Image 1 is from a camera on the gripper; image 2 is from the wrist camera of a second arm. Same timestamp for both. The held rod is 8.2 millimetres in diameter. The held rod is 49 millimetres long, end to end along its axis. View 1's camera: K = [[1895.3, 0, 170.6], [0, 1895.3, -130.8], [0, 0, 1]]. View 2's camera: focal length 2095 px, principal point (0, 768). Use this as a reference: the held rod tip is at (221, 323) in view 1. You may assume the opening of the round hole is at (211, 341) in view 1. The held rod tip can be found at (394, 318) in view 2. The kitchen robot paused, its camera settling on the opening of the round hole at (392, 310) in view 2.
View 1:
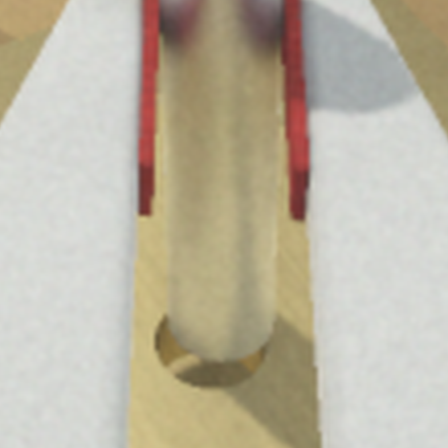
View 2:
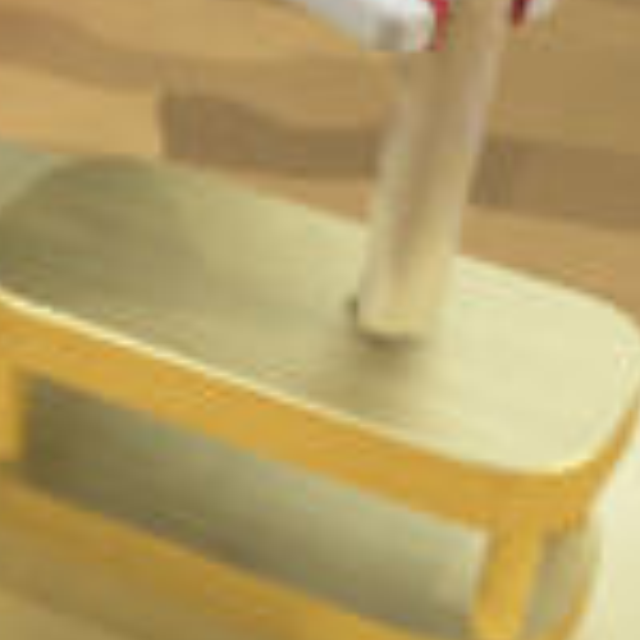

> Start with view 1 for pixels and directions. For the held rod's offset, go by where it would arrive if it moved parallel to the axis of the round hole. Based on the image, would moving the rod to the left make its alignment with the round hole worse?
No
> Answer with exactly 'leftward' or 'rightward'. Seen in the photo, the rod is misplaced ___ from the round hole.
rightward
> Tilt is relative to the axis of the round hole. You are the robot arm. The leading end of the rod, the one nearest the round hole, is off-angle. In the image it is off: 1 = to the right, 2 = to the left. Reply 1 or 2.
1
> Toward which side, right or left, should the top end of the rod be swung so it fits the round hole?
right
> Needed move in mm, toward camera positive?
2 mm
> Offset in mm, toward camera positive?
-2 mm
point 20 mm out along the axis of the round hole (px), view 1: (221, 170)
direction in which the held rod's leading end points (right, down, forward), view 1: [0.02, 0.77, 0.64]
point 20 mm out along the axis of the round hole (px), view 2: (422, 126)
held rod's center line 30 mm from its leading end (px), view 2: (456, 27)
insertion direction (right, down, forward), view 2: [0.00, 0.67, 0.74]
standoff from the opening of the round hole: 0 mm
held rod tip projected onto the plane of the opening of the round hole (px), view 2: (394, 321)
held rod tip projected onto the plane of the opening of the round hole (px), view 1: (220, 325)
